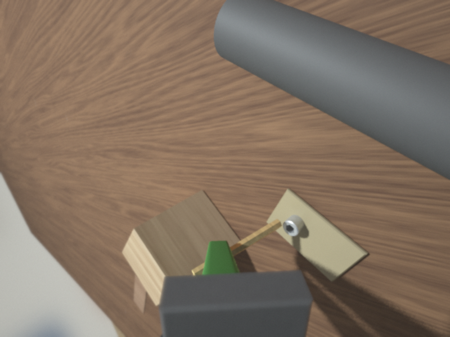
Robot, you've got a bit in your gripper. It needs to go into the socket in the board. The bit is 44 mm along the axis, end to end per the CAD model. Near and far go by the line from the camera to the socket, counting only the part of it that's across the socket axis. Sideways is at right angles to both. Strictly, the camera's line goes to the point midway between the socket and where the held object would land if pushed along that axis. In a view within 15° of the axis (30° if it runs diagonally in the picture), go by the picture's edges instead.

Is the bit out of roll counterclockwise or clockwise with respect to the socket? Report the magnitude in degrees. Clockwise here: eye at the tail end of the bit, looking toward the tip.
Hard to tell from this view: probably between 4° counterclockwise and 39° counterclockwise. I'd look again from closer, or from another side.
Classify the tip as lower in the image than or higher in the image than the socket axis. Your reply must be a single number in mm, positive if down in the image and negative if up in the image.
-5.2
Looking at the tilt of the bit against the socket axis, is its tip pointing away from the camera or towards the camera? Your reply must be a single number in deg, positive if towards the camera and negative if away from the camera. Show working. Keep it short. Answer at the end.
If it were straight, the bit would be seen about 47° from end-on
It's seen about 67° from end-on
Its tail end leans 67 - 47 = 20° away from the camera, so its tip points towards the camera
Final answer: 20
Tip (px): (279, 222)
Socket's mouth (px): (289, 229)
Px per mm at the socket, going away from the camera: 1.5
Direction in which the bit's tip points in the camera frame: [0.85, -0.42, 0.32]
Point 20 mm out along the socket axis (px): (265, 253)
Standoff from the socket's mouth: 2.1 mm
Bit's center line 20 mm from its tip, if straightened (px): (253, 246)
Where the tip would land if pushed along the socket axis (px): (281, 220)
